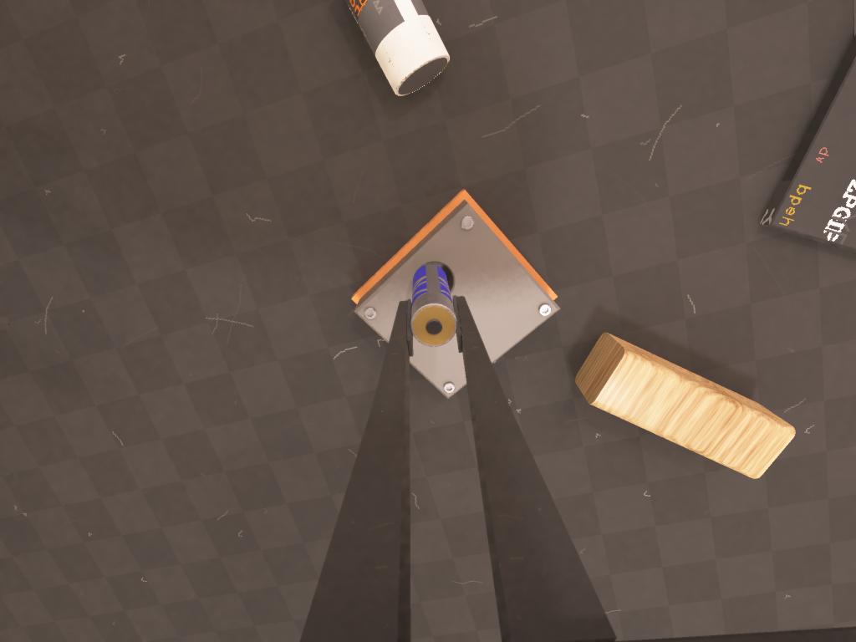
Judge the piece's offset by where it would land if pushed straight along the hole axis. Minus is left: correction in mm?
2 mm
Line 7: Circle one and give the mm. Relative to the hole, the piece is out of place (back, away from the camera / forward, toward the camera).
Forward, toward the camera, 3 mm
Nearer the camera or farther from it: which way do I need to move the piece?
Farther from it.
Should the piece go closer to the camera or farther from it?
Farther
